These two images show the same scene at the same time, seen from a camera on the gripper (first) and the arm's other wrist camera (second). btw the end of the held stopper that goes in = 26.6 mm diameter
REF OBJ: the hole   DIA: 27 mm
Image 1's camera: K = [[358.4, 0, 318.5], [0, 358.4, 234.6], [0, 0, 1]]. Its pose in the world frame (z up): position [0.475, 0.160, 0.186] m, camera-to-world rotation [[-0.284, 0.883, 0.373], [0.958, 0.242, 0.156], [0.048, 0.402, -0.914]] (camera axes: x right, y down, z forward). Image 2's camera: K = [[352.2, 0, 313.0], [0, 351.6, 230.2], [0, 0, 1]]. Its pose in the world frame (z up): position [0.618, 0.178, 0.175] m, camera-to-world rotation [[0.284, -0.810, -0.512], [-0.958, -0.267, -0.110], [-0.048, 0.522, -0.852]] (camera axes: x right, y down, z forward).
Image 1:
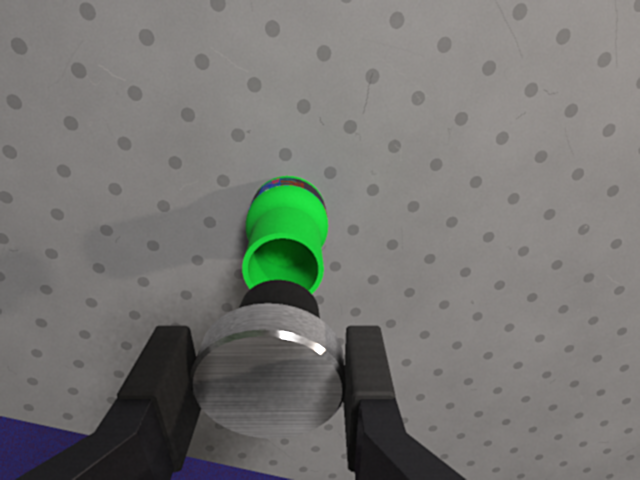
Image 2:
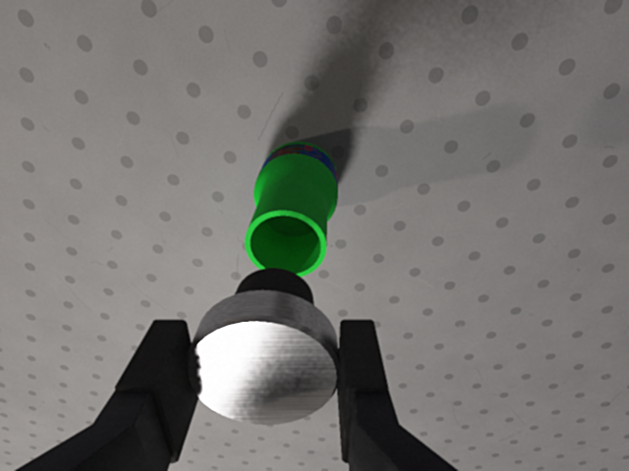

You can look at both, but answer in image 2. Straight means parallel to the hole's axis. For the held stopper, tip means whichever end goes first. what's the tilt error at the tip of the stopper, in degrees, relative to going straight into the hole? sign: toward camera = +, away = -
-4.4°

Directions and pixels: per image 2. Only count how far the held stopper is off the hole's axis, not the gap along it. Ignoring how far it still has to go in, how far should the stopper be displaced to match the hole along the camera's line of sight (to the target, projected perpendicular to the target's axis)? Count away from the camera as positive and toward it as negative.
-1.1 mm

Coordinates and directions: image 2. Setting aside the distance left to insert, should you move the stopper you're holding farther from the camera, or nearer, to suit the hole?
Nearer
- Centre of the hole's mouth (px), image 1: (283, 270)
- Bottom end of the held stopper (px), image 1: (279, 311)
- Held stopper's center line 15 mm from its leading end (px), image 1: (274, 347)
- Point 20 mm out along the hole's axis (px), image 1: (280, 299)
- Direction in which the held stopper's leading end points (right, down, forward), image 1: [0.00, -0.46, 0.89]
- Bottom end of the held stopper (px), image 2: (274, 300)
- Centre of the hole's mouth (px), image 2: (285, 246)
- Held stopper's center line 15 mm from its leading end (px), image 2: (269, 335)
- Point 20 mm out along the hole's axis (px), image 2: (278, 280)
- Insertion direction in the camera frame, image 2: [0.05, -0.52, 0.85]
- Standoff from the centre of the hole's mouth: 28.3 mm
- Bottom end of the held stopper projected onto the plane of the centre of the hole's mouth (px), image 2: (285, 249)
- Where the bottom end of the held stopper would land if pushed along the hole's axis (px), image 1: (283, 267)
